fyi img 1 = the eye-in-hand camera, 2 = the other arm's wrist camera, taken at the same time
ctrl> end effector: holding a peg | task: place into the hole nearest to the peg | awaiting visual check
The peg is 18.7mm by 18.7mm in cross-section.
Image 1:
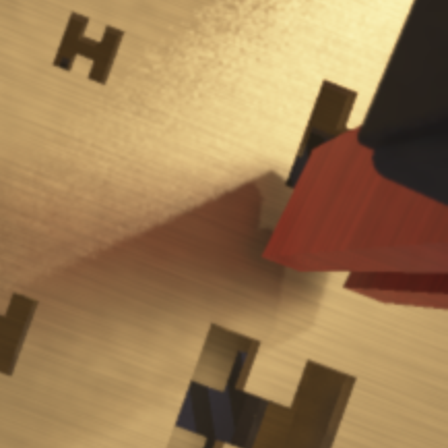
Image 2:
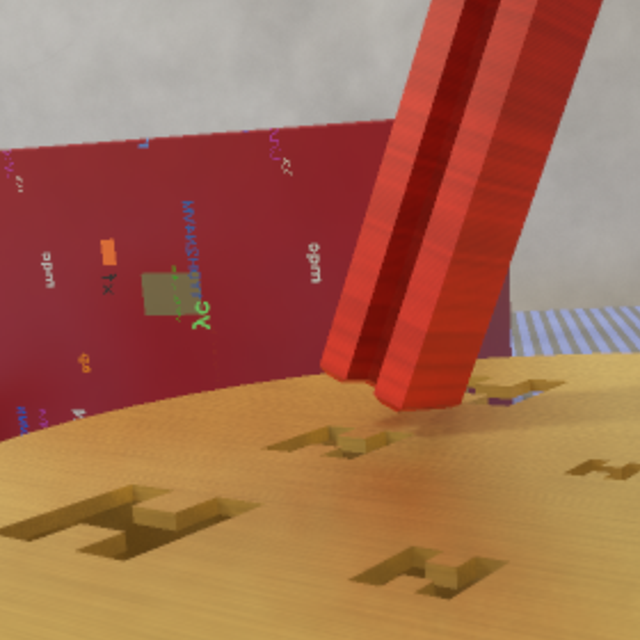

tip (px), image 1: (345, 225)
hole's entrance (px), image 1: (355, 151)
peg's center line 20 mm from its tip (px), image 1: (387, 218)
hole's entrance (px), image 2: (339, 441)
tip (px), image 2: (388, 391)
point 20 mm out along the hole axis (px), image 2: (331, 323)
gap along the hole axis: 6 mm
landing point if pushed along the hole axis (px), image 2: (390, 424)
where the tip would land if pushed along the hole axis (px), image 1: (321, 228)
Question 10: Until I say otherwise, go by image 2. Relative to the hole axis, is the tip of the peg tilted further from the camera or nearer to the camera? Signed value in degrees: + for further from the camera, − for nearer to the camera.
5
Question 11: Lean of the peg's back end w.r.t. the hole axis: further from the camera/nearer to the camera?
nearer
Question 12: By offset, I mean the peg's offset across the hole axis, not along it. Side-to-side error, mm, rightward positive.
9 mm
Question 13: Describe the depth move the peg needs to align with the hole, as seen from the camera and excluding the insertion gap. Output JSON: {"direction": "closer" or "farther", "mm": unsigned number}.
{"direction": "closer", "mm": 11}
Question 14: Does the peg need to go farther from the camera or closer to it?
Closer to the camera, by 11 mm.
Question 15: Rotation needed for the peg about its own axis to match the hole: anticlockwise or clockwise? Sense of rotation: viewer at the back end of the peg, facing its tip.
anticlockwise
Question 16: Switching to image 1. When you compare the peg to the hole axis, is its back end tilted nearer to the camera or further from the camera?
nearer
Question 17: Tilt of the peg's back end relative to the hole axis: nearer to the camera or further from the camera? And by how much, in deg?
nearer, 21 degrees
